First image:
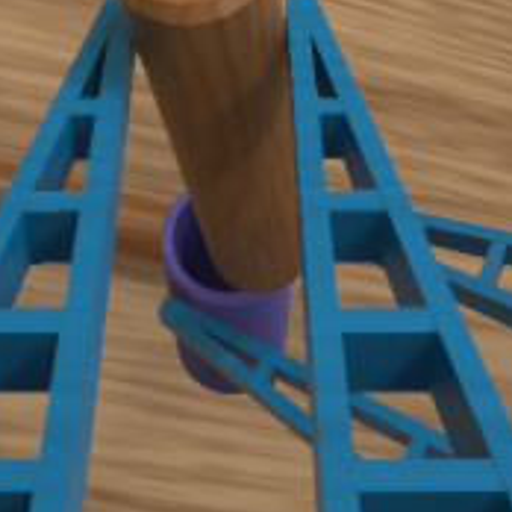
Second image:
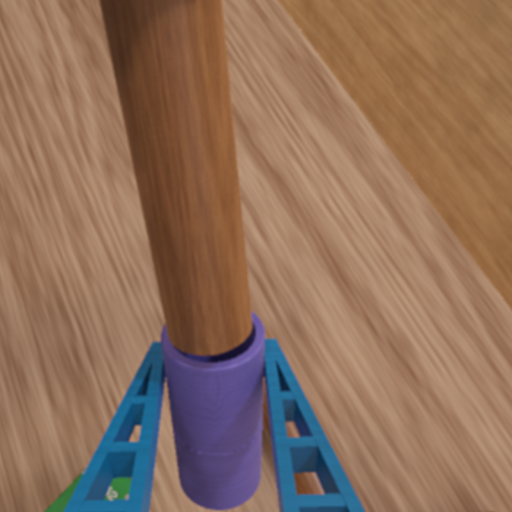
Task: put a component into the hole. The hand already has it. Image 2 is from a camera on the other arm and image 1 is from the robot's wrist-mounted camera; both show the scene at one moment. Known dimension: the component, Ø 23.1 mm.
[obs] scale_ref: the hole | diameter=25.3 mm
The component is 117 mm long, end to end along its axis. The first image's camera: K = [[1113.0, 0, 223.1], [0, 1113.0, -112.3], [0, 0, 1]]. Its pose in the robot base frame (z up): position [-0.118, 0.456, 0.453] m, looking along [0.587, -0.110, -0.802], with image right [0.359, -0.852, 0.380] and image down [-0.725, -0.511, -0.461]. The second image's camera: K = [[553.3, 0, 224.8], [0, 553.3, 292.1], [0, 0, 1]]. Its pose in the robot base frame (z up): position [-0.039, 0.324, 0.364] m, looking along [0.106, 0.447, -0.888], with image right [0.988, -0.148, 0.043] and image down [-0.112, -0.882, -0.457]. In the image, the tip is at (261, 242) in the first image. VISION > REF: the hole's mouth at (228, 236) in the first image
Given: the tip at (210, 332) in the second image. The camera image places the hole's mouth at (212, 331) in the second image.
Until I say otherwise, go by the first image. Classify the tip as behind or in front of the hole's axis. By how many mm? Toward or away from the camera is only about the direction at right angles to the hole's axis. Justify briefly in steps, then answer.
The first image: tip at (261, 242), hole at (228, 236)
The second image: tip at (210, 332), hole at (212, 331)
Let g be the gap along the axis, d the offset away from the first image's camera, and s the offset to the right in the first image
s ≈ 7.6 mm
In the first image it looks -1.5 mm out along the axis: 0.37 g + 0.93 d - 0.04 s = -1.5
In the second image it looks -0.2 mm out along the axis: 0.74 g + 0.3 d - 0.6 s = -0.2
Solving: g = 7.6 mm, d = -4.3 mm
Answer: 4.3 mm in front

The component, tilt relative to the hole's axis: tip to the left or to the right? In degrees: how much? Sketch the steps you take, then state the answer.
Tip at (261, 242)
50 mm back along its center line: (238, 147)
If it were straight, that would be at (264, 137)
The difference has a component of 26.1 px to the left
At about 5.43 px/mm, that's 26.1 / 5.43 = 4.8 mm
Its rear end leans asin(4.8 / 50) = 6° that way, so its tip points to the right
Answer: 6° right

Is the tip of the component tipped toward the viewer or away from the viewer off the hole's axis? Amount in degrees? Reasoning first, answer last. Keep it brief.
If it were straight, the component would be seen about 22° from end-on
It's seen about 20° from end-on
Its rear end leans 22 - 20 = 2° toward the viewer, so its tip points away from the viewer
Answer: 2° away

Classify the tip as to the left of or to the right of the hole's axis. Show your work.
Tip at (261, 242), hole at (228, 236)
Gap along the axis ≈ 7.6 mm
Pushed straight in, it lands at (261, 256)
Its miss has a component of 33.6 px to the right
Scale that way ≈ 4.43 px/mm
Offset = 33.6 / 4.43 = 7.6 mm
Answer: right
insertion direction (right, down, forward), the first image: [0.02, 0.63, 0.77]
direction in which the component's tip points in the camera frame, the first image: [0.11, 0.60, 0.79]
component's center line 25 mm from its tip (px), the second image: (198, 253)
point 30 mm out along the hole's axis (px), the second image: (208, 245)
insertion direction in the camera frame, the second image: [0.02, 0.79, 0.62]
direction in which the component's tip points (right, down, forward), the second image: [0.10, 0.82, 0.56]
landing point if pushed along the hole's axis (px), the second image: (211, 353)
